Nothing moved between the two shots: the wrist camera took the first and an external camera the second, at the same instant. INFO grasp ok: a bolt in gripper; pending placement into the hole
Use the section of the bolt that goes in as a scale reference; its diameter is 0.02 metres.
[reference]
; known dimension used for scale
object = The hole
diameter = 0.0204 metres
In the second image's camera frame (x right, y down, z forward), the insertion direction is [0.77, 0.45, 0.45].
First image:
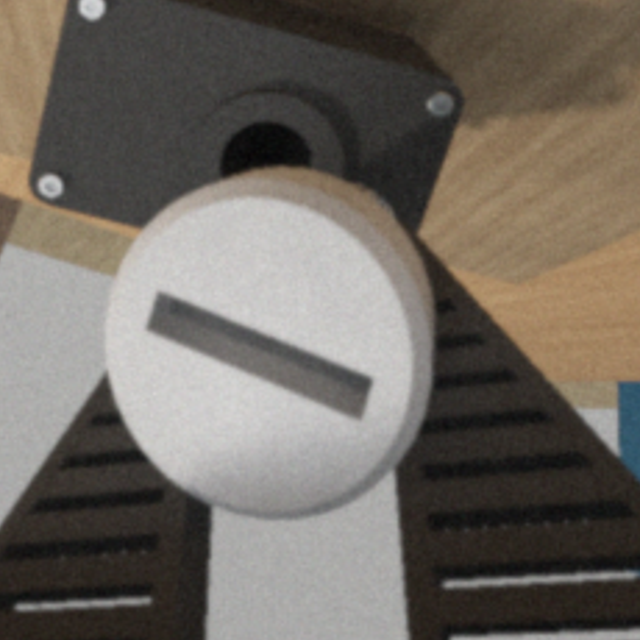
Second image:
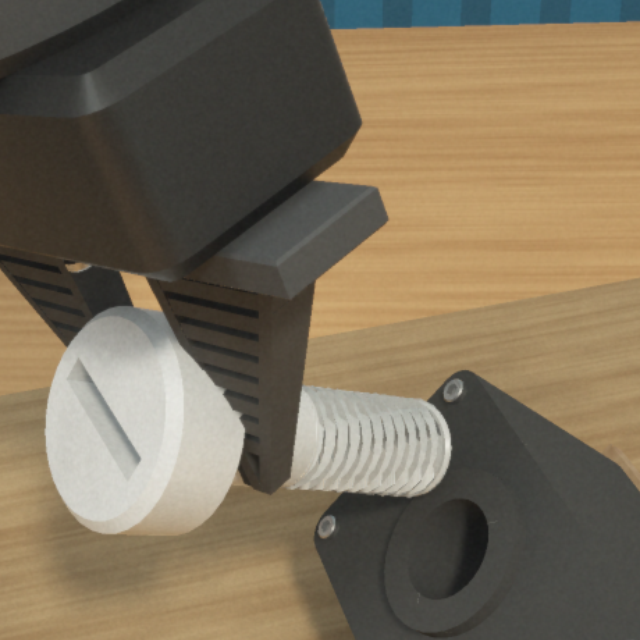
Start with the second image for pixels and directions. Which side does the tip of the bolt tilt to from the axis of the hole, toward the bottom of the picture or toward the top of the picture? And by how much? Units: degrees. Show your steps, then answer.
Tip at (415, 448)
50 mm back along its center line: (228, 429)
If it were straight, that would be at (228, 339)
The difference has a component of 78.9 px toward the bottom of the picture
At about 5.51 px/mm, that's 78.9 / 5.51 = 14.3 mm
Its tail end leans asin(14.3 / 50) = 17° that way, so its tip points toward the top of the picture
So: up, 17°

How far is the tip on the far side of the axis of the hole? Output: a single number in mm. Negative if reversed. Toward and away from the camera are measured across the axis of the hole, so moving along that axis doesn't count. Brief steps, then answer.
The second image: tip at (415, 448), hole at (447, 548)
The first image: tip at (351, 228), hole at (266, 166)
Let g be the gap along the axis, d the offset away from the second image's camera, and s the offset downward in the second image
s ≈ -14.1 mm
In the second image it looks 14.4 mm out along the axis: 0.75 g + 0.66 d + 0.02 s = 14.4
In the first image it looks 18.6 mm across the axis (right is positive): 0.99 d - 0.14 s = 18.6
Solving: g = 4.8 mm, d = 16.8 mm
So: 16.8

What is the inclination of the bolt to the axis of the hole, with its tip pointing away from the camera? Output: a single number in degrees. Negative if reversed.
12
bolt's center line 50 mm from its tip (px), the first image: (305, 288)
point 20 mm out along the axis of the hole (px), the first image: (265, 204)
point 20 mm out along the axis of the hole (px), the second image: (373, 508)
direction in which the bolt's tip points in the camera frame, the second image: [0.77, 0.14, 0.62]
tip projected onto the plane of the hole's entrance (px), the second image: (432, 457)
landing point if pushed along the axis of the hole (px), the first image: (348, 218)
